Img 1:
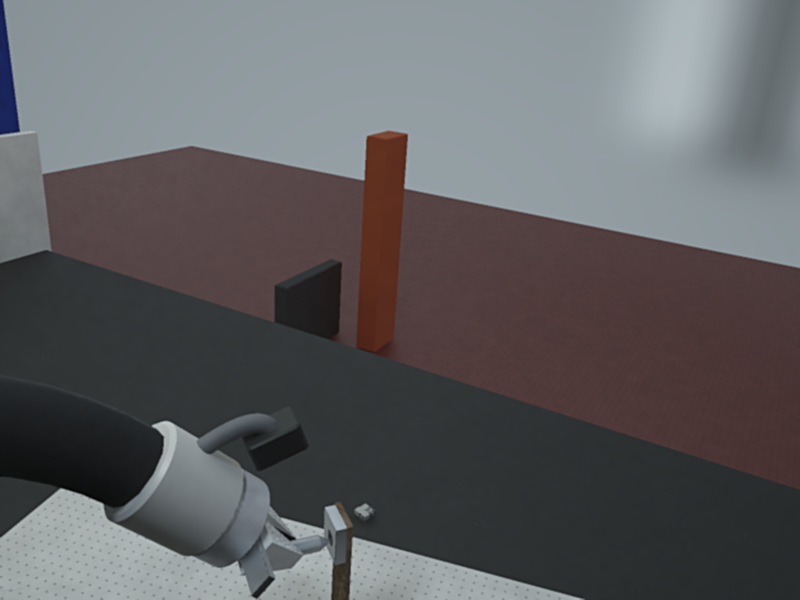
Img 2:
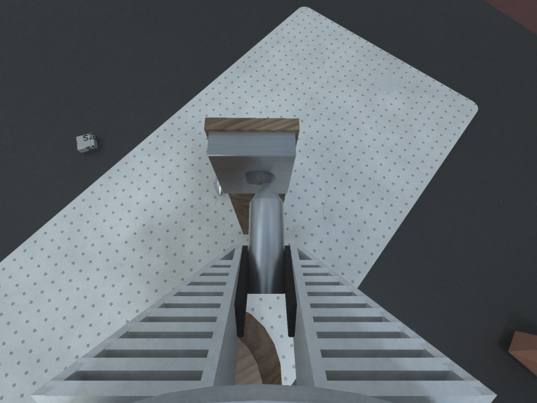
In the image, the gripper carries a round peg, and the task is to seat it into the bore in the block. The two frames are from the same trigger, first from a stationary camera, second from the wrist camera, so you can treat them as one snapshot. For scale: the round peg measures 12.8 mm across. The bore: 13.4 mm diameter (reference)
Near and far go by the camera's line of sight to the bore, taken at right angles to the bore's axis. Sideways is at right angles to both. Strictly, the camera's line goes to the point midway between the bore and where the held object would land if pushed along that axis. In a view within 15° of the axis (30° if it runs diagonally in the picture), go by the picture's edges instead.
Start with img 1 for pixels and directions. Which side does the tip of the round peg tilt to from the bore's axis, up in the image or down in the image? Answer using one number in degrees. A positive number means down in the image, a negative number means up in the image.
0.0

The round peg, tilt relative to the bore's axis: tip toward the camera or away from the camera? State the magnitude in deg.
0.0 degrees

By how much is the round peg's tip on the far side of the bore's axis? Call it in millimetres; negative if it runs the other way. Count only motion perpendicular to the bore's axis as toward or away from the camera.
-2.4

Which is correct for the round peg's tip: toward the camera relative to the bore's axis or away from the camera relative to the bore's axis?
toward

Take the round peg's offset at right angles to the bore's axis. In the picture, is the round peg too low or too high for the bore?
It's too low in the picture.

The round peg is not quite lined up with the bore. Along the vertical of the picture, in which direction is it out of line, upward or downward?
Downward

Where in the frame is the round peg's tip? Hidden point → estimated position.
(327, 540)

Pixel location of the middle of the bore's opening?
(330, 537)

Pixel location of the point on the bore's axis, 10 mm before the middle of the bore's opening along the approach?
(318, 540)

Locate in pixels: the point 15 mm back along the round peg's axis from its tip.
(309, 545)

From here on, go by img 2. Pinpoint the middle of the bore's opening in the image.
(258, 178)

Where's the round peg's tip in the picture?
(266, 184)

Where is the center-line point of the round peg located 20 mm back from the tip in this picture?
(266, 236)

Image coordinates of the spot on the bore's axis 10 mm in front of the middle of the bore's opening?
(258, 202)

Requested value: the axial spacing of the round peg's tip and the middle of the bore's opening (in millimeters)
3.0

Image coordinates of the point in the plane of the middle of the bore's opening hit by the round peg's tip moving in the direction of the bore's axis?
(266, 177)

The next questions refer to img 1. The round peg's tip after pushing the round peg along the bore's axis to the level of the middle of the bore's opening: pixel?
(331, 540)
